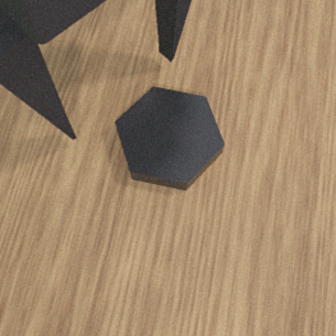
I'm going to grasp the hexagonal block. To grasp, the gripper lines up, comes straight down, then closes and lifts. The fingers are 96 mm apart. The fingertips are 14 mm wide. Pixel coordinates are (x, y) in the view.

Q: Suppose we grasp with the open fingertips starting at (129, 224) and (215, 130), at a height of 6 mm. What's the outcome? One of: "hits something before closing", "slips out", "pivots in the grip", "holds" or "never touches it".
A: hits something before closing
